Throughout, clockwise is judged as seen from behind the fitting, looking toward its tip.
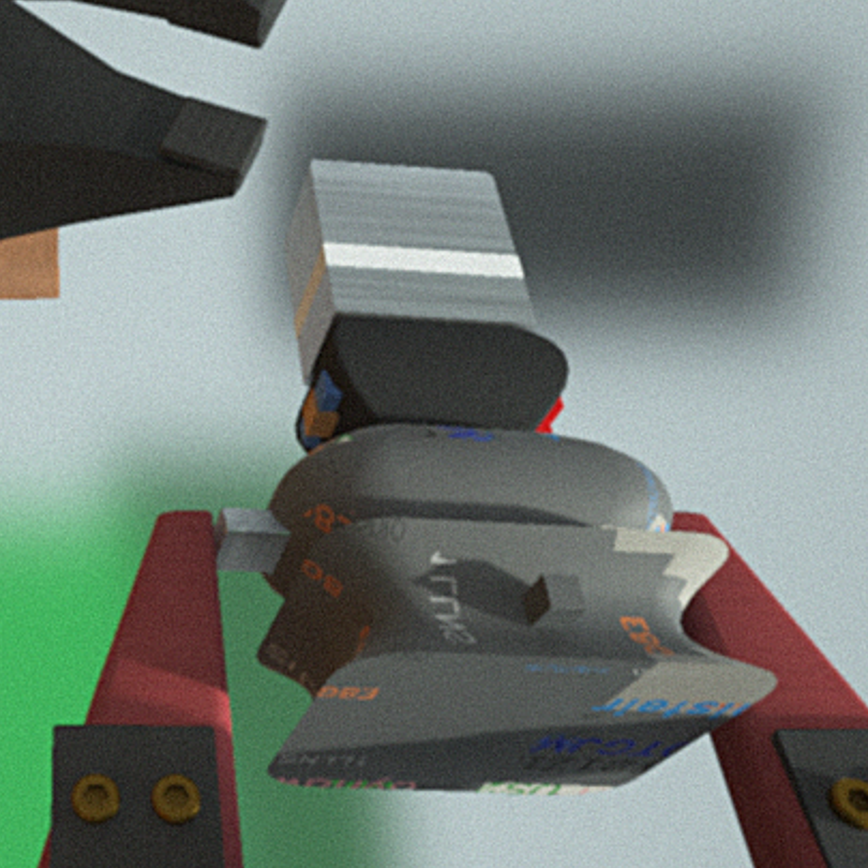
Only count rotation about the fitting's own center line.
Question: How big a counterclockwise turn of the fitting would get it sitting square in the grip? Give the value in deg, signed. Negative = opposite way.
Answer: 5

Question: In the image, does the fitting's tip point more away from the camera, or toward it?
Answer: away

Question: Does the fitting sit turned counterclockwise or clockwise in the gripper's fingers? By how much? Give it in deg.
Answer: clockwise, 5°
